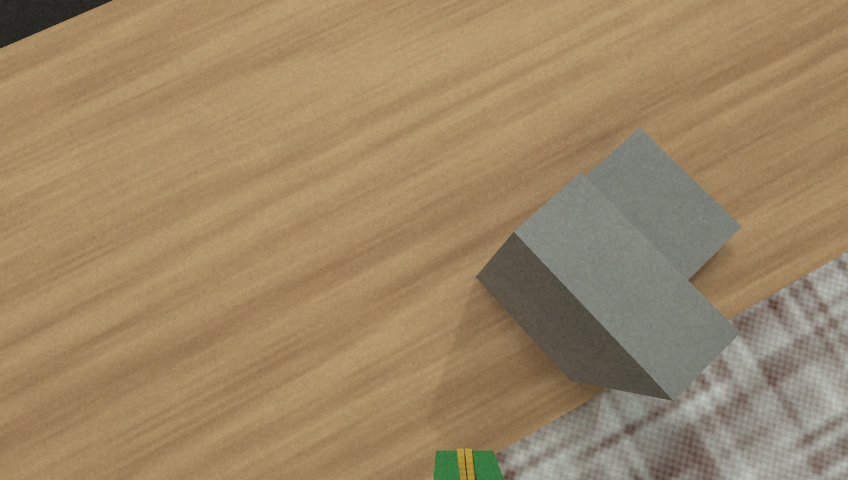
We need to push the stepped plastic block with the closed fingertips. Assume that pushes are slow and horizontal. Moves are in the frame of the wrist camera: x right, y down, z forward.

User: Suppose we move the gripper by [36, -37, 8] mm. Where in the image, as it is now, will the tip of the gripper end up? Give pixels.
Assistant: [628, 275]

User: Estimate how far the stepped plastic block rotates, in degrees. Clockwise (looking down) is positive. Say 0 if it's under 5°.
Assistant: 0
